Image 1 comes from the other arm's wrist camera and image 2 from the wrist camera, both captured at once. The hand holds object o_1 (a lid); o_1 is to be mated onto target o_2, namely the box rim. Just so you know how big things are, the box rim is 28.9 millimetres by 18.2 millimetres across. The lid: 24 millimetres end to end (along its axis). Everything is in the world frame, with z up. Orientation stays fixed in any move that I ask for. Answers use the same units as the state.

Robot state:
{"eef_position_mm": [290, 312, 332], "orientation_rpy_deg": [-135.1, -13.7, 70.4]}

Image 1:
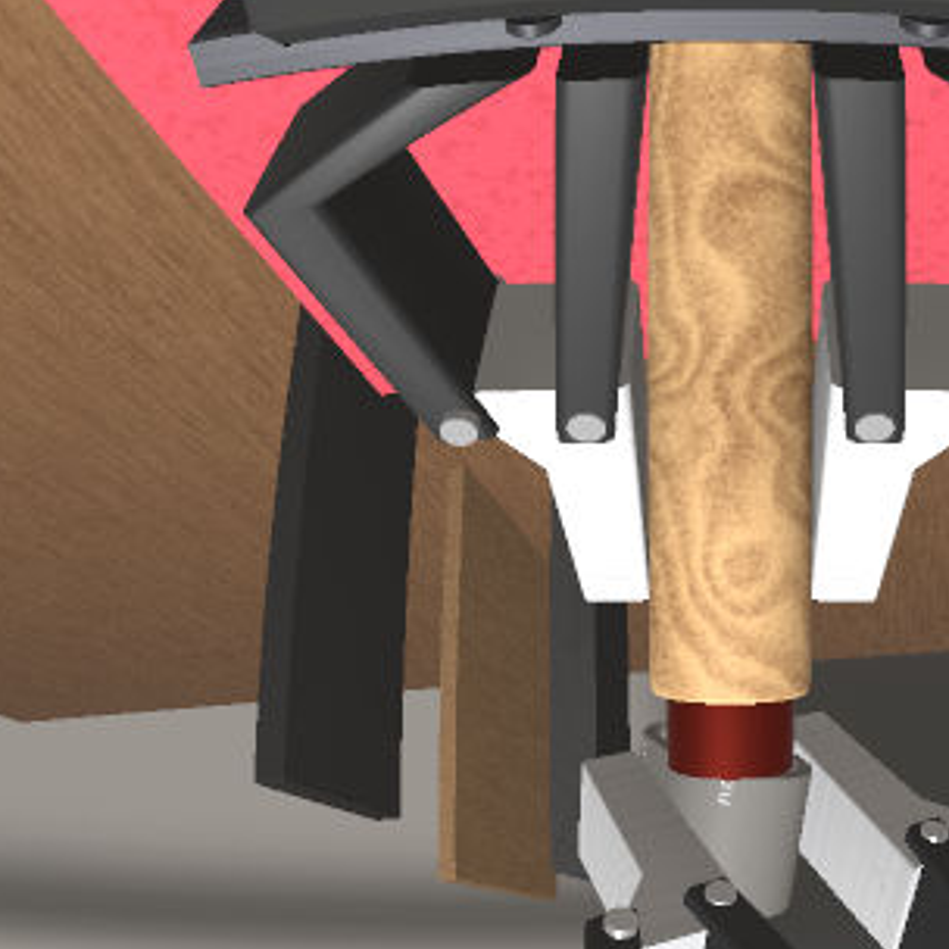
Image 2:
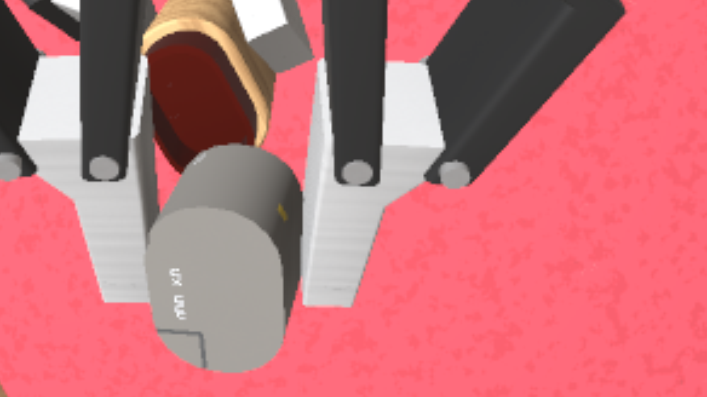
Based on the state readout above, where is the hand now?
[290, 312, 332]
